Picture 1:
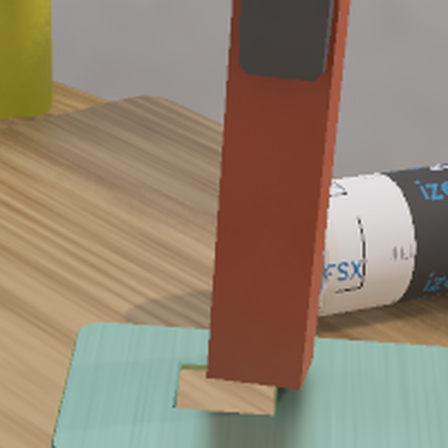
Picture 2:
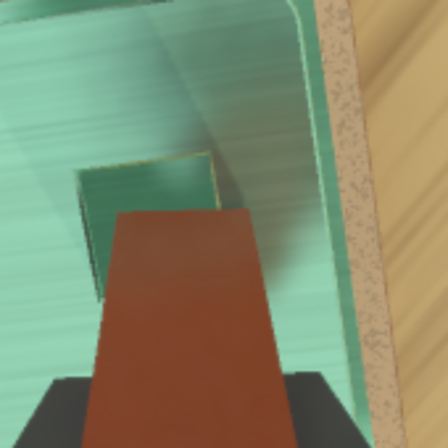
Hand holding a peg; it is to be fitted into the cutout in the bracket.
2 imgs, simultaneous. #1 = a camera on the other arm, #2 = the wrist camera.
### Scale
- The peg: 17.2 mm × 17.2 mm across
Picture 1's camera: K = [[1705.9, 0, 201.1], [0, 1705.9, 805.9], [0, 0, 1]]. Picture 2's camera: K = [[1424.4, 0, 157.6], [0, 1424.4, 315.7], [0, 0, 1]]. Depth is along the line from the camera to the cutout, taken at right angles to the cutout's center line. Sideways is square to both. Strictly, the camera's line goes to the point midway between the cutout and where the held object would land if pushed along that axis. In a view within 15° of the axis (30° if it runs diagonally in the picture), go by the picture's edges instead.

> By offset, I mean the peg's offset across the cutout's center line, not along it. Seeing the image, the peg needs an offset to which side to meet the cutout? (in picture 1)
The left

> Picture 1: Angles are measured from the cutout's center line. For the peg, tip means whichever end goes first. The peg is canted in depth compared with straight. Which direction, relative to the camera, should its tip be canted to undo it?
Away from the camera

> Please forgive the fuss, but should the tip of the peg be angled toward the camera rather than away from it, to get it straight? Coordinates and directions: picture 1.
No

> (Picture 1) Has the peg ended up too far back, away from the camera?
Yes

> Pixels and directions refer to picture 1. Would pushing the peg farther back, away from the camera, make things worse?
Yes

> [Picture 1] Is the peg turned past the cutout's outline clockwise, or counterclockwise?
clockwise
